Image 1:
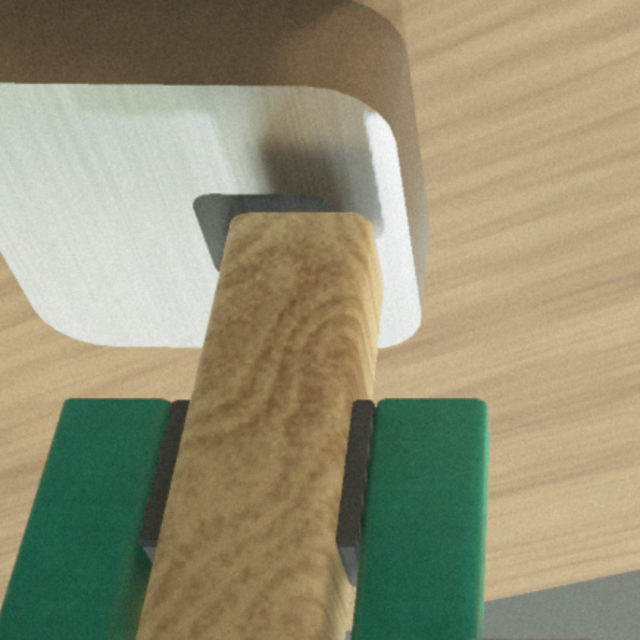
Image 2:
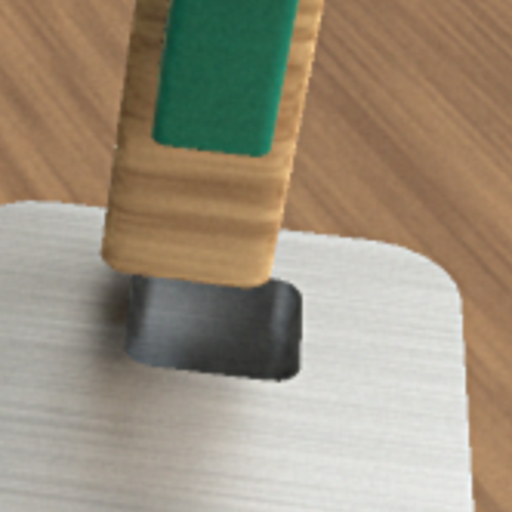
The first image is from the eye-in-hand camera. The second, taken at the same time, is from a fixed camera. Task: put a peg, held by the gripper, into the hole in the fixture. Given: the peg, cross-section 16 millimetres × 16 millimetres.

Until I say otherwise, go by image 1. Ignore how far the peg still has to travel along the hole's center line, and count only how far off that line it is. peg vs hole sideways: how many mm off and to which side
4.8 mm, right
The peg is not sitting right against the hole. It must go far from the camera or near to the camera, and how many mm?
Far from the camera, by 5.2 mm.
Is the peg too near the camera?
Yes
